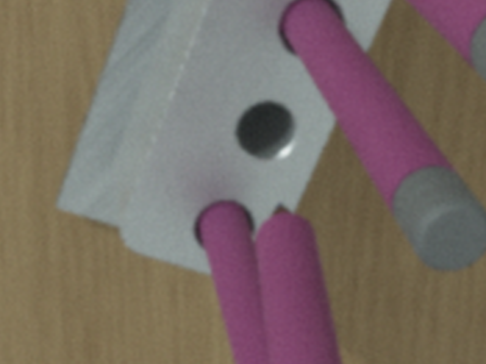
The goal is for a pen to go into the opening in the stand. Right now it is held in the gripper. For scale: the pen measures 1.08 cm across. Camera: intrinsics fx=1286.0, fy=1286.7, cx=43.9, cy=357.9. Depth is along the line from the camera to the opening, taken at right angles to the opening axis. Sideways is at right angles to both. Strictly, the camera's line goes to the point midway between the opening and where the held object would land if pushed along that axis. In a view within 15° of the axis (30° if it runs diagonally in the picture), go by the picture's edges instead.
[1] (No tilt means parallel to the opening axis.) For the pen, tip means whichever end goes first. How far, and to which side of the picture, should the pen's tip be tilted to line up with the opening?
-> 6° to the left
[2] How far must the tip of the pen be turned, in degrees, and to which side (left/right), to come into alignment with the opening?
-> 6 degrees, left
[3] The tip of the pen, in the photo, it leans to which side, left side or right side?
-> right
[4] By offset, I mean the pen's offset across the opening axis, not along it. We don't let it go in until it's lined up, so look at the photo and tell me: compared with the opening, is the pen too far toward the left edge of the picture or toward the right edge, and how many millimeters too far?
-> Toward the left edge, 3.3 mm
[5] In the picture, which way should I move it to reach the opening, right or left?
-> right
